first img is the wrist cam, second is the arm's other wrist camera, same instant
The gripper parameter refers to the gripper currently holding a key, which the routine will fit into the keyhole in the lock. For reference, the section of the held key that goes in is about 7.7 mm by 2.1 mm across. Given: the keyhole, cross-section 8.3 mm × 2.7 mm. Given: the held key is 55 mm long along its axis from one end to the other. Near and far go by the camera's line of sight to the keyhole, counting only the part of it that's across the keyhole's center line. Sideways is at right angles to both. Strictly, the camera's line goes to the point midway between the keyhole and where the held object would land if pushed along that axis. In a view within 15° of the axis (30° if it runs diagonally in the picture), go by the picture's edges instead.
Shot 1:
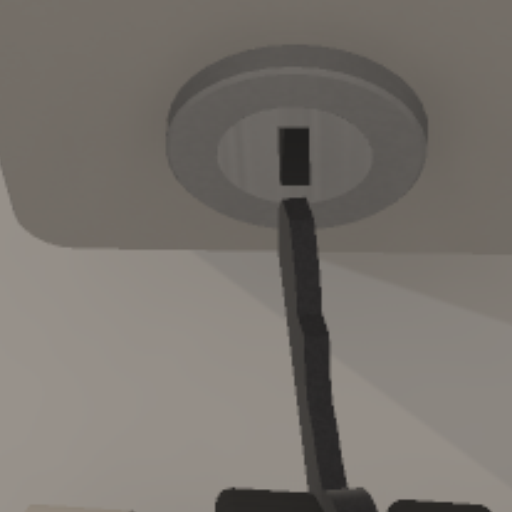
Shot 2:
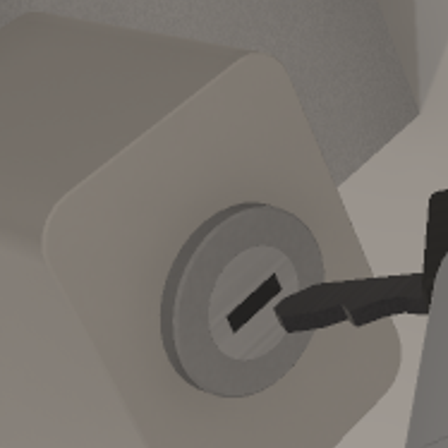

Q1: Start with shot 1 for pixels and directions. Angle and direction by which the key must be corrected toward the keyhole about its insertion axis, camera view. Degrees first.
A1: 9° counterclockwise
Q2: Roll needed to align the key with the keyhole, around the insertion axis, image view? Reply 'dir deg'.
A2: ccw 9
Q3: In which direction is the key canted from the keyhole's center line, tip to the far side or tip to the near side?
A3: Near side
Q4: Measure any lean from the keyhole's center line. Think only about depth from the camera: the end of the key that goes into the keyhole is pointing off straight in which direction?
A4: Toward the camera
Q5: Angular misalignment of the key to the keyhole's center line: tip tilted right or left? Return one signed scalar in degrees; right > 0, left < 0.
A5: -11
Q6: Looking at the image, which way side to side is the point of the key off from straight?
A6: Left
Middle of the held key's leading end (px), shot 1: [291, 203]
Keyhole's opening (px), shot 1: [294, 157]
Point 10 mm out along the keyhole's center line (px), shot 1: [287, 251]
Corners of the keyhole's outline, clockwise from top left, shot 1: [277, 127], [309, 127], [310, 185], [280, 185]
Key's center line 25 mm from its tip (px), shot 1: [327, 479]
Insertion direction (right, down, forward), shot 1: [0.11, -0.91, 0.41]
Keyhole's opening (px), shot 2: [254, 302]
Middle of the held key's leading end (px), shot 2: [282, 310]
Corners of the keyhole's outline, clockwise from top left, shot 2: [225, 316], [274, 272], [282, 289], [233, 334]
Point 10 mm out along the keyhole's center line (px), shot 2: [311, 321]
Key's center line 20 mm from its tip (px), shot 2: [415, 298]
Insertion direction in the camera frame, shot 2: [-0.77, -0.12, 0.63]
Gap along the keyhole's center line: 5 mm
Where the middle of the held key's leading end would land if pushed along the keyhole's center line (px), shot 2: [254, 301]
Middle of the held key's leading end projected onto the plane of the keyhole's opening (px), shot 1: [295, 157]
